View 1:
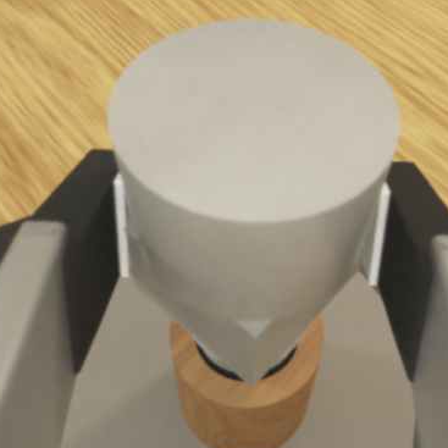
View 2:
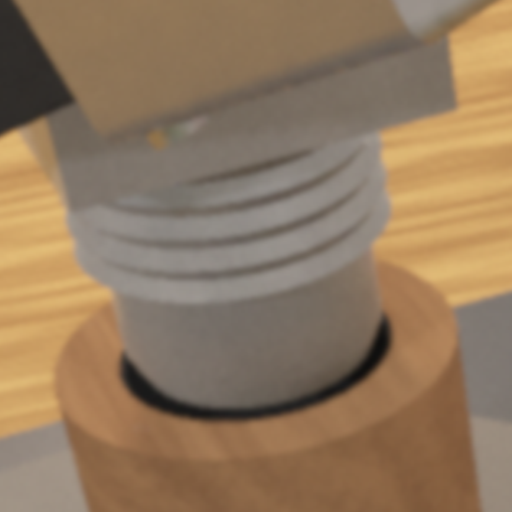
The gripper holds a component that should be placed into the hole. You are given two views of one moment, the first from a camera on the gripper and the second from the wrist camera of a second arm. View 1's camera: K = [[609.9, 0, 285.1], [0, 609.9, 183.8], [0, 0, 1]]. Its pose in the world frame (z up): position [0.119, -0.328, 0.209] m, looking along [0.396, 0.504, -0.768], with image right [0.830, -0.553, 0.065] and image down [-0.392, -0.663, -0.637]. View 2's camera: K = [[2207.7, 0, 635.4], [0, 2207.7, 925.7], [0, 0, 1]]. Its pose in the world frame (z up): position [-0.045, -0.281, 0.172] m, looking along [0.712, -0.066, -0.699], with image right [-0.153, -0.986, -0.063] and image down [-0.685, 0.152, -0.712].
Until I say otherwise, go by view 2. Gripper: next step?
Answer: It's lined up and straight, so push it straight in.
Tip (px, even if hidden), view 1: (247,331)
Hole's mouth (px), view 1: (247,330)
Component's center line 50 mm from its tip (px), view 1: (252,217)
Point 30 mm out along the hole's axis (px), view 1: (249,270)
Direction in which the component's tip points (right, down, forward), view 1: [-0.07, 0.64, 0.77]
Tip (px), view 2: (258,347)
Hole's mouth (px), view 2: (256,348)
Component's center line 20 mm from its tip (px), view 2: (219,157)
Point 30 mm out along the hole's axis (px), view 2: (196,54)
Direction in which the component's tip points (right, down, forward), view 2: [0.06, 0.71, 0.70]
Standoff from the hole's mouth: 0.2 mm
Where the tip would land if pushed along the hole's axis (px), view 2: (258,348)
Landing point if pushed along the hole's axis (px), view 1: (247,331)
